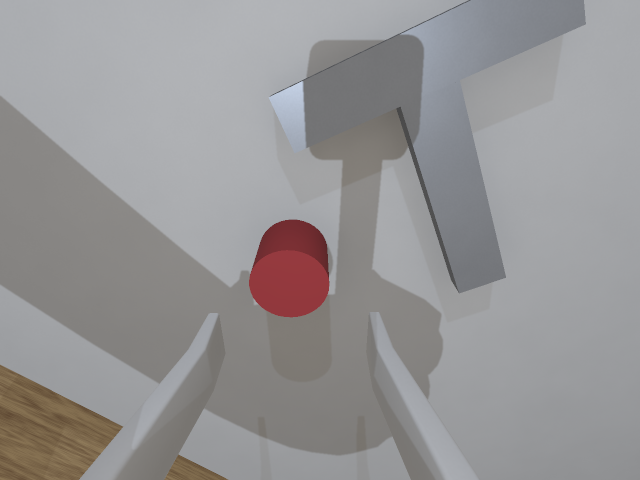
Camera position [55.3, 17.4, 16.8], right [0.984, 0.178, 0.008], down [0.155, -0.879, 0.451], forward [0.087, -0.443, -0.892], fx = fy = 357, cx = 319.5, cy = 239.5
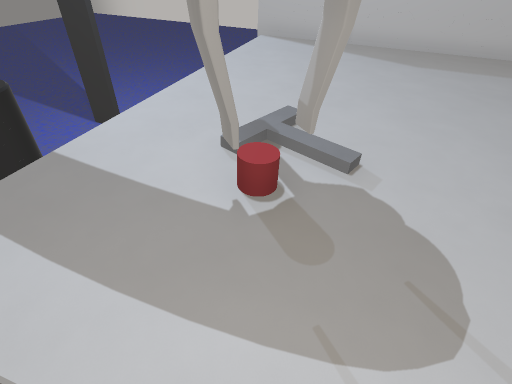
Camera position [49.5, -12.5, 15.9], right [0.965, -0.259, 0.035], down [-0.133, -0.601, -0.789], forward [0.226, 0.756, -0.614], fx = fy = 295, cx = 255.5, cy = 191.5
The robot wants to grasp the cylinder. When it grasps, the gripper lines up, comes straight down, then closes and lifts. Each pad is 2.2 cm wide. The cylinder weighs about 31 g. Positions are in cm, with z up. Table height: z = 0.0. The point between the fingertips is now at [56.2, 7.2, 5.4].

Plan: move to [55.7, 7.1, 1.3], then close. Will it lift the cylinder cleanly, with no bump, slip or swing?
Yes.

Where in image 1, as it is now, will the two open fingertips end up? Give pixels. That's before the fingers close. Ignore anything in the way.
[231, 282] and [347, 281]

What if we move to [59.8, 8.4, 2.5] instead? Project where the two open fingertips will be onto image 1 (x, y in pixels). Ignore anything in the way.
[313, 285] and [438, 284]

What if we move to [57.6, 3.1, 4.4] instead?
[250, 389] and [372, 388]

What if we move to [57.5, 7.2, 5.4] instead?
[253, 338] and [397, 337]

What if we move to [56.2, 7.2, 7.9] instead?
[205, 384] and [376, 382]

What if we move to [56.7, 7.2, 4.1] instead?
[240, 317] and [374, 315]

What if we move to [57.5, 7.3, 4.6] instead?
[255, 326] and [393, 325]

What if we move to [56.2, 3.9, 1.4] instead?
[235, 331] and [344, 330]
